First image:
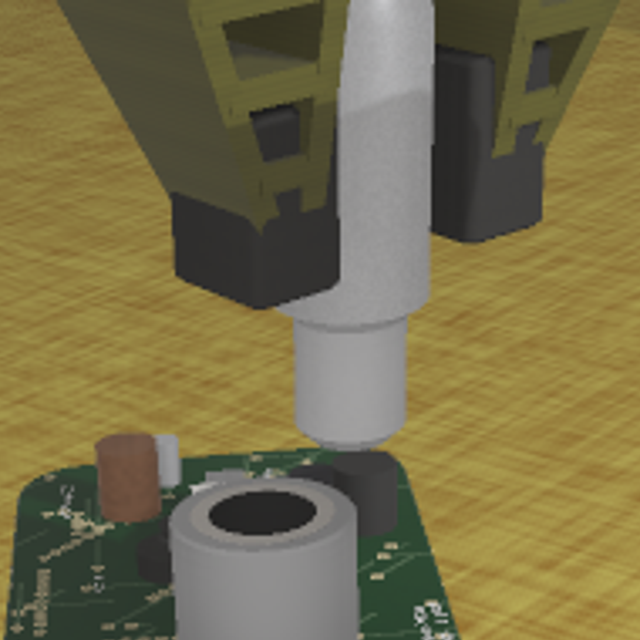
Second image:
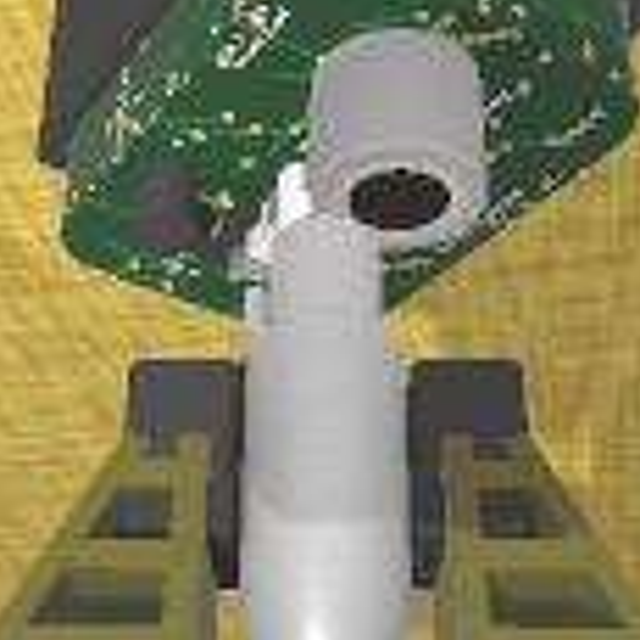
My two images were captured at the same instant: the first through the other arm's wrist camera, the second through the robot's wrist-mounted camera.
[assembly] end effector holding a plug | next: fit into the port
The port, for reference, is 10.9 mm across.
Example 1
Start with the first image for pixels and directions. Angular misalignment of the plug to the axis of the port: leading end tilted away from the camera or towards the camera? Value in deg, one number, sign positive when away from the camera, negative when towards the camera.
1
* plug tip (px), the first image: [350, 435]
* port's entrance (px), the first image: [262, 512]
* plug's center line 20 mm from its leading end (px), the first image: [349, 234]
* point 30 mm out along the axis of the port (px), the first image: [248, 212]
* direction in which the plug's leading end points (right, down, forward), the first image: [0.06, 0.84, 0.54]
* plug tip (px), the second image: [325, 234]
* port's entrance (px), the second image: [398, 201]
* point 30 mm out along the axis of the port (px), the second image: [406, 464]
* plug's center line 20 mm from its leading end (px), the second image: [325, 413]
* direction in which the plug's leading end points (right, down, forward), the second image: [0.01, -0.87, 0.49]
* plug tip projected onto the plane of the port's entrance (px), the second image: [325, 174]
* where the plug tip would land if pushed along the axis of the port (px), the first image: [351, 504]

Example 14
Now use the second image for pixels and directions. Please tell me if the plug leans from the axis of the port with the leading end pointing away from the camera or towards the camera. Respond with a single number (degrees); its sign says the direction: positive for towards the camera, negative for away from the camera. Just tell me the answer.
-2

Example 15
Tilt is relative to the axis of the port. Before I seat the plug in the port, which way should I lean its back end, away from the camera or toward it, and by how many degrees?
Away from the camera, by 2 degrees.
